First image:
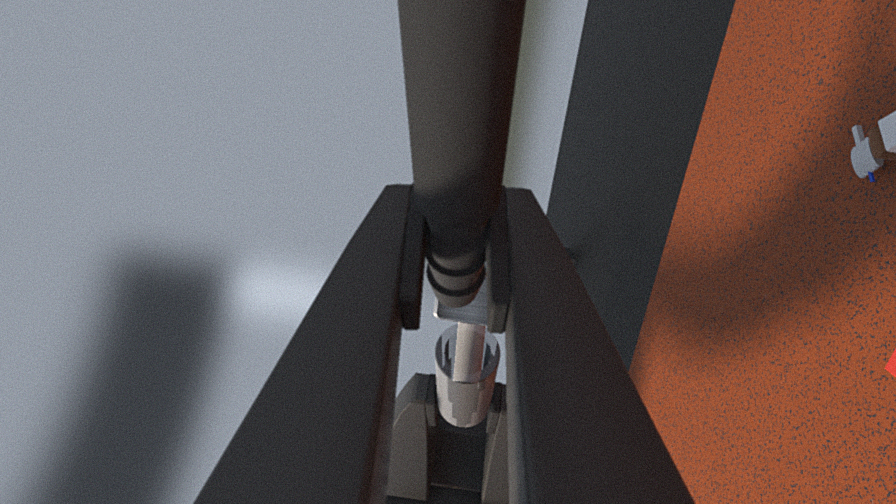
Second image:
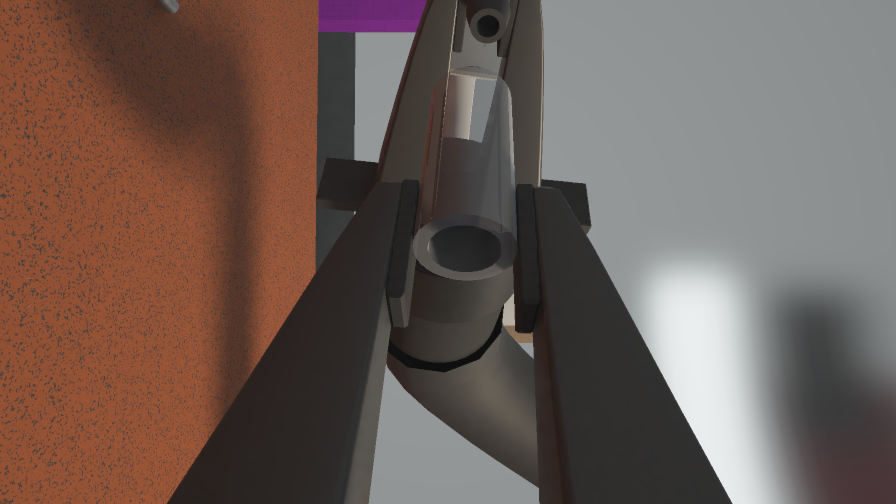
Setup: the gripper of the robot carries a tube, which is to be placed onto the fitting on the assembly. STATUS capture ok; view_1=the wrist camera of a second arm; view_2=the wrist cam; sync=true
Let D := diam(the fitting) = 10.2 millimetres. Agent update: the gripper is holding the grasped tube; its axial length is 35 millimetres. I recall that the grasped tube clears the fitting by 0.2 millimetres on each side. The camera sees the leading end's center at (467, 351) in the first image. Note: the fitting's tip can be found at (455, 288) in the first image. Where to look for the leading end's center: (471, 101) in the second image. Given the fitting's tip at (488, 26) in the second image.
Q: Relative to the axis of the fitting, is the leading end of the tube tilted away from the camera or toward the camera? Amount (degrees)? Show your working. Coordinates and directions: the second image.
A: If it were straight, the tube would be seen about 35° from end-on
It's seen about 35° from end-on
Its tail end leans 35 - 35 = 0°
So: 0°
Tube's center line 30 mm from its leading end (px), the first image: (464, 394)
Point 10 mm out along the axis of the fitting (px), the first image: (455, 313)
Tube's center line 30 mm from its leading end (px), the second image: (466, 221)
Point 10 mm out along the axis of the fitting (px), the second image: (487, 50)
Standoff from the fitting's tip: 28.1 mm
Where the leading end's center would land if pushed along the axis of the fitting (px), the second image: (474, 26)
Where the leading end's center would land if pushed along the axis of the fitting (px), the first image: (472, 290)

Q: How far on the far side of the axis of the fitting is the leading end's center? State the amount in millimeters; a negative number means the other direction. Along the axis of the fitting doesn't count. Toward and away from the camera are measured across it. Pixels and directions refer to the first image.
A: -0.2

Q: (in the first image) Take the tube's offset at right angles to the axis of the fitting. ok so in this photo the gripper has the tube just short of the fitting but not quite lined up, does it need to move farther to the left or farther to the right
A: farther to the left

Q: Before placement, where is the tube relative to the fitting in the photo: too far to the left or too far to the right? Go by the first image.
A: It's too far to the right.
